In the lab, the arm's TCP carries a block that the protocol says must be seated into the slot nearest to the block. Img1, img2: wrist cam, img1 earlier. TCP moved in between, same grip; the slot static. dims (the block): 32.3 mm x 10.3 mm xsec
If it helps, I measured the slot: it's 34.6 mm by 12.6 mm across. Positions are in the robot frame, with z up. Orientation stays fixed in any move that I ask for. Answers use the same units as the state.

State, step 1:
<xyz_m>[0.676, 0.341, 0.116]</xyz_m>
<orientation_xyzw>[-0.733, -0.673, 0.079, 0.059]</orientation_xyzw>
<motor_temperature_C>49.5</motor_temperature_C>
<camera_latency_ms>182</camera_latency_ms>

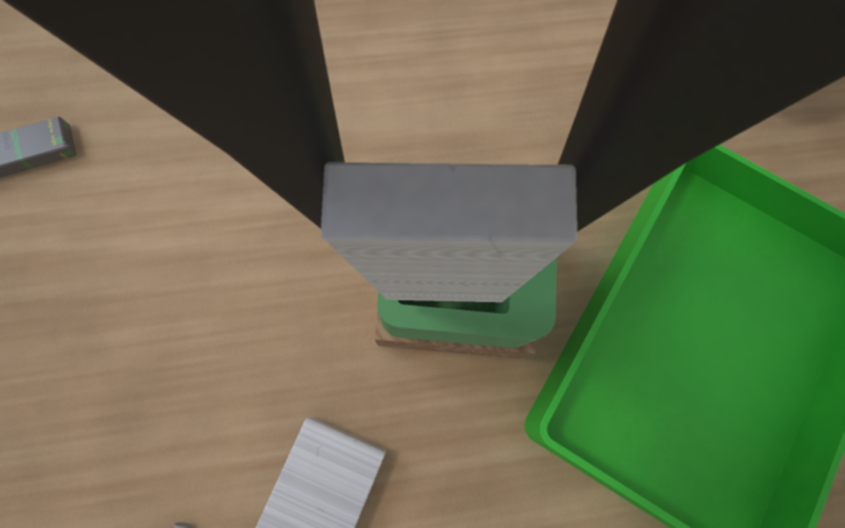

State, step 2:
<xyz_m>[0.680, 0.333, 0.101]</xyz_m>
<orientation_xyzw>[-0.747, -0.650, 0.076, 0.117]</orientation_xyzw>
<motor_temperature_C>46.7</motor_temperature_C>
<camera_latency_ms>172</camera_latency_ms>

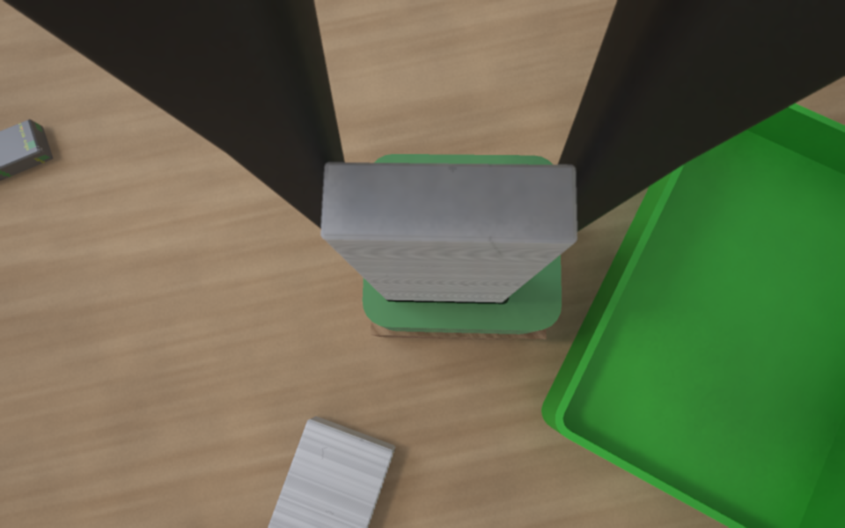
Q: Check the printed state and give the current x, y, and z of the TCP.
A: [0.680, 0.333, 0.101]

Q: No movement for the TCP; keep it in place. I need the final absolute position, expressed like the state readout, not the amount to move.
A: [0.680, 0.333, 0.101]
